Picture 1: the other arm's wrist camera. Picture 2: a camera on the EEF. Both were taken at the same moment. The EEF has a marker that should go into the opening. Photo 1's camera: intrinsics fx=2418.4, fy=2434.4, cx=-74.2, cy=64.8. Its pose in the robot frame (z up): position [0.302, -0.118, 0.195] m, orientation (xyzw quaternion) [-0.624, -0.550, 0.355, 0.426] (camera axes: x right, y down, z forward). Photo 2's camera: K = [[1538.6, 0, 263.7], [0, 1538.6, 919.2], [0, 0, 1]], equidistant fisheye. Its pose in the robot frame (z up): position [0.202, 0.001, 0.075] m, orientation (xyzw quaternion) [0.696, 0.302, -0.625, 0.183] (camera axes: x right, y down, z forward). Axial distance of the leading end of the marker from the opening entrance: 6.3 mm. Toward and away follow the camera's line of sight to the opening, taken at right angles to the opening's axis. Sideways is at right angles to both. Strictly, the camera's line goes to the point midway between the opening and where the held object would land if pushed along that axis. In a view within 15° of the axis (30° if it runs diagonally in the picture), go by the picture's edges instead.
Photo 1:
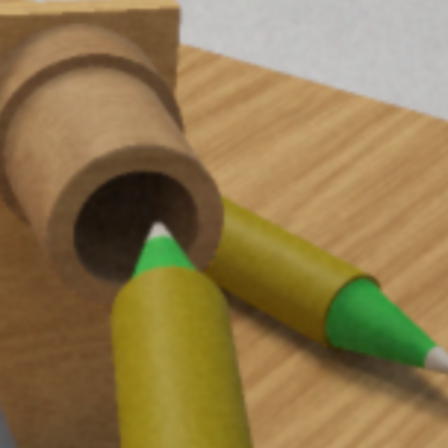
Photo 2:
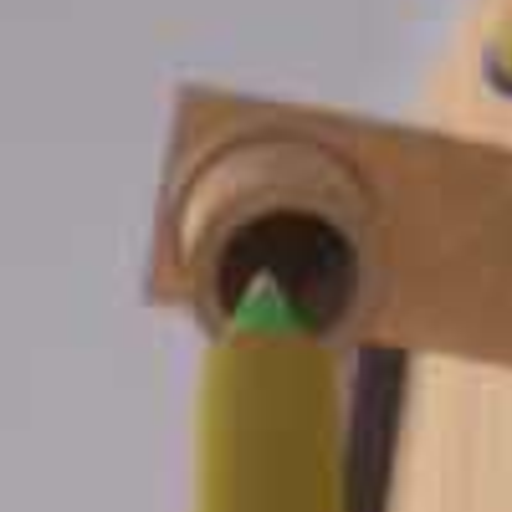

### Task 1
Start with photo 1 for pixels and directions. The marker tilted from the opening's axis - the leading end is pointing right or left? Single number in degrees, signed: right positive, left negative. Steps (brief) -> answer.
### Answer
Leading end at (158, 228)
30 mm back along its center line: (173, 345)
If it were straight, that would be at (229, 345)
The difference has a component of 48.2 px left
At about 8.73 px/mm, that's 48.2 / 8.73 = 5.5 mm
Its tail end leans asin(5.5 / 30) = 11° that way, so its leading end points right
So: 11

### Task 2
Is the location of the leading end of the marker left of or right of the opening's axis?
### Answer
Right

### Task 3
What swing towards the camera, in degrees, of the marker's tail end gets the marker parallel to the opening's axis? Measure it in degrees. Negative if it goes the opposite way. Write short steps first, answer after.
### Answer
Leading end at (158, 228)
30 mm back along its center line: (173, 345)
If it were straight, that would be at (229, 345)
The difference has a component of 25.0 px closer to the camera
At about 7.34 px/mm, that's 25.0 / 7.34 = 3.4 mm
Its tail end leans asin(3.4 / 30) = 7° that way, so its leading end points farther from the camera
So: -7

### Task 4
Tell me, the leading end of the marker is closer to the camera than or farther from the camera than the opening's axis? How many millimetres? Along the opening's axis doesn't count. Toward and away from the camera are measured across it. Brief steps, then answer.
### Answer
Photo 1: leading end at (158, 228), opening at (136, 229)
Photo 2: leading end at (264, 279), opening at (287, 278)
Let g be the gap along the axis, d the offset away from photo 1's camera, and s the offset to the right in photo 1
s ≈ 2.5 mm
In photo 1 it looks 1.3 mm out along the axis: 0.51 g + 0.86 d - 0.01 s = 1.3
In photo 2 it looks -2.5 mm across the axis (right is positive): 0.99 d - 0.12 s = -2.5
Solving: g = 6.3 mm, d = -2.2 mm
So: 2.2 mm closer
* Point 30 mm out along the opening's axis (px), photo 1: (203, 343)
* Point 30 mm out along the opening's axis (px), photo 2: (306, 353)
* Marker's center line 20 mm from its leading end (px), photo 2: (264, 366)
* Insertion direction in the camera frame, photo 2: [-0.04, -0.62, 0.79]
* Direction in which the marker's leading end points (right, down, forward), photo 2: [0.00, -0.77, 0.64]
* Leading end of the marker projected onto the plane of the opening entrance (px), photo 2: (262, 265)
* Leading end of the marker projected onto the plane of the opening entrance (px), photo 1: (145, 206)

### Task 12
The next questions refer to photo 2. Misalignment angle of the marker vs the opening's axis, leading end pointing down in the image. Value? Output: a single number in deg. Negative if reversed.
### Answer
-12
